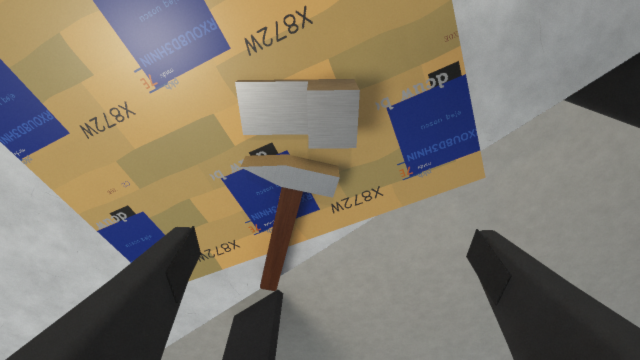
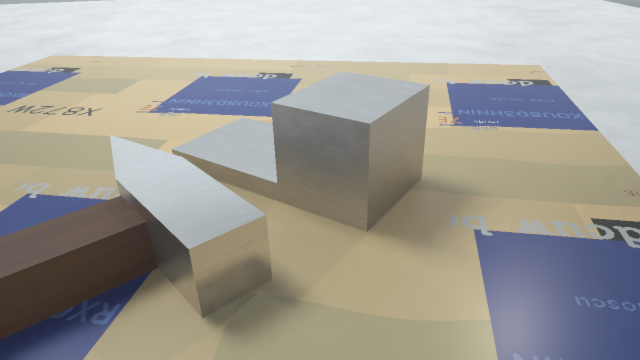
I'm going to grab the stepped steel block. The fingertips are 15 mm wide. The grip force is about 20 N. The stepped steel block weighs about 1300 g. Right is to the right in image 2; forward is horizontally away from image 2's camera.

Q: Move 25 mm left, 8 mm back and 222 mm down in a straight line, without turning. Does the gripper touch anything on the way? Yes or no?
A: Yes
